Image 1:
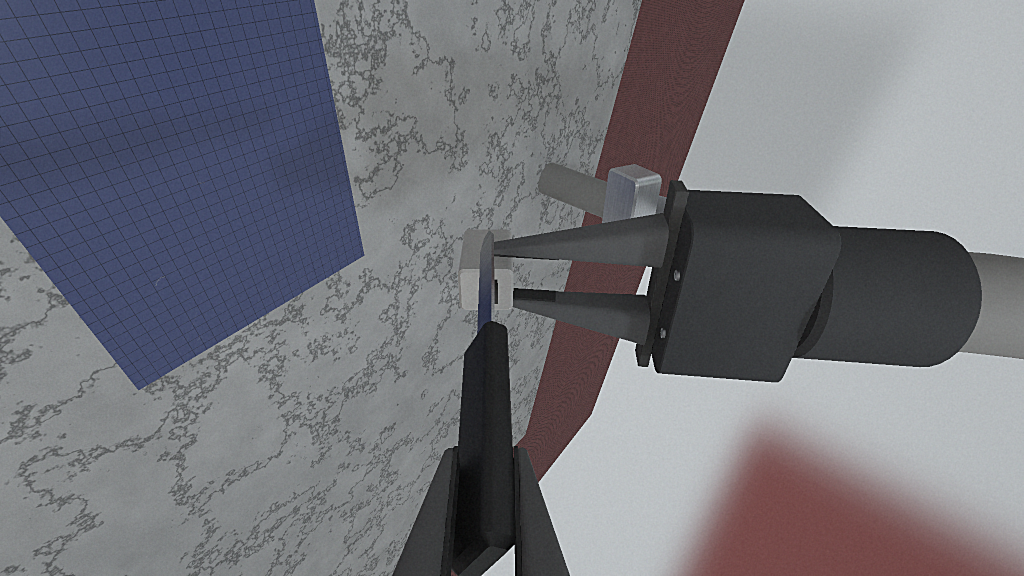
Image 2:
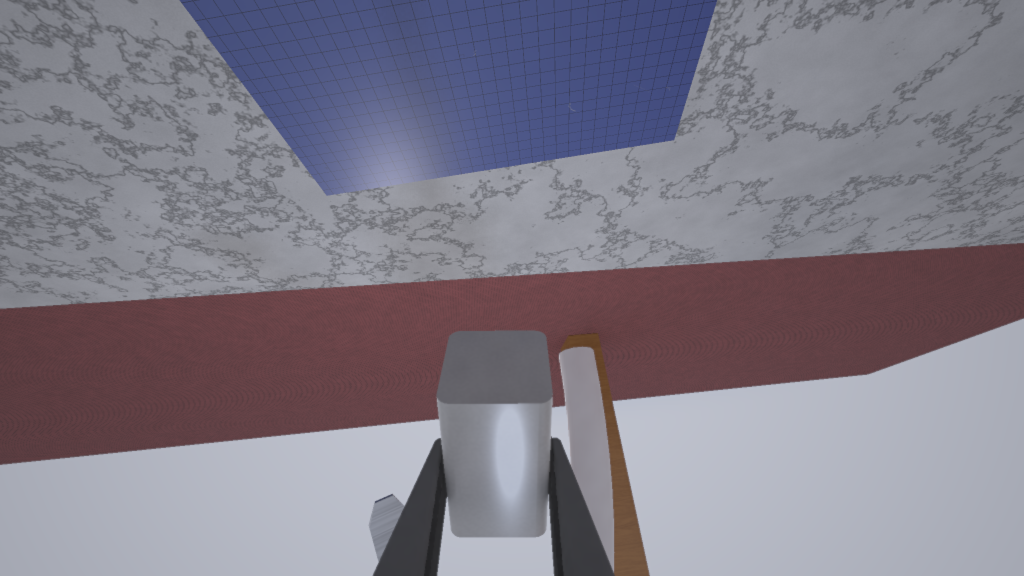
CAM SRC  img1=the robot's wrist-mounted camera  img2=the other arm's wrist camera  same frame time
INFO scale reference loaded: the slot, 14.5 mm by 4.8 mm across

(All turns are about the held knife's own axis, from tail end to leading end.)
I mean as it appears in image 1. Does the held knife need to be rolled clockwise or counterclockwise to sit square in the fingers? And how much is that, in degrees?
Counterclockwise, 29 deg
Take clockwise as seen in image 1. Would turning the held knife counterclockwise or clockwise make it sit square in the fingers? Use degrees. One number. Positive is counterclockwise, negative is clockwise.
29
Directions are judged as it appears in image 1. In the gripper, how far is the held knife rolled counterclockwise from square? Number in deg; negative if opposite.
-29
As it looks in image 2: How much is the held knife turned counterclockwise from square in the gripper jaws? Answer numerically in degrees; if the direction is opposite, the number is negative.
29
